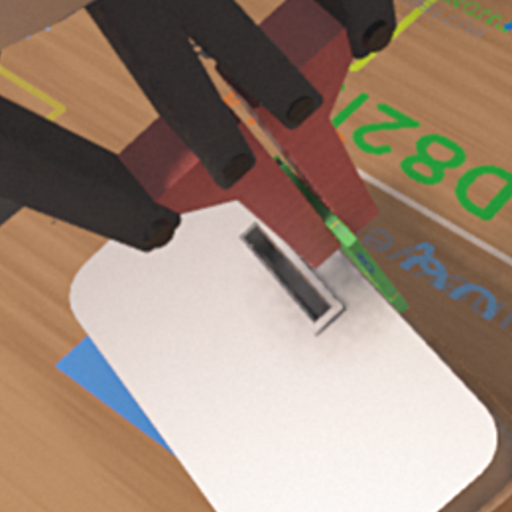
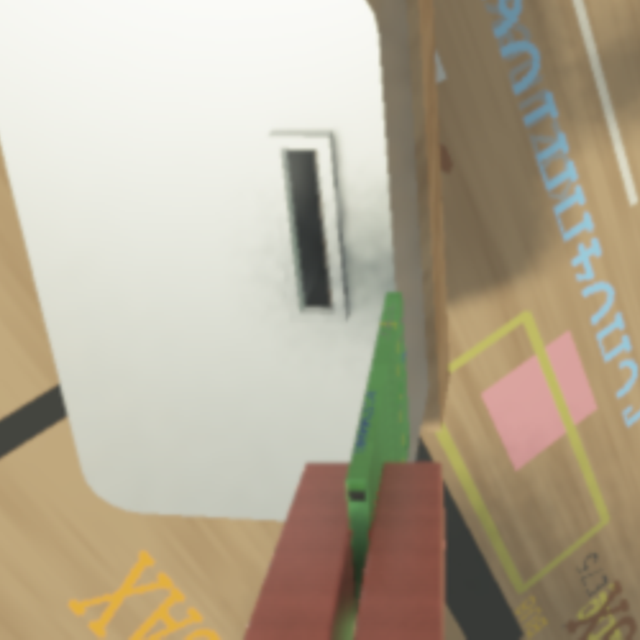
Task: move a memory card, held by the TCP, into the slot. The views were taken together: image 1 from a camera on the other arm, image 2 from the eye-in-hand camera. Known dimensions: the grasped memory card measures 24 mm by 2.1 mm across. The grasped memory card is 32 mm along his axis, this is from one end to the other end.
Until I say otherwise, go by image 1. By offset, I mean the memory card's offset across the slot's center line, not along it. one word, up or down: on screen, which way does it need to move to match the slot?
up
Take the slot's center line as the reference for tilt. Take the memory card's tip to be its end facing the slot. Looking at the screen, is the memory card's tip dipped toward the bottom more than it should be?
Yes
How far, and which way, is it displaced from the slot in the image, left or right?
19.8 mm right
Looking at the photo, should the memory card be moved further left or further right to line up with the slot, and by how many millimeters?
Further left, 19.8 mm
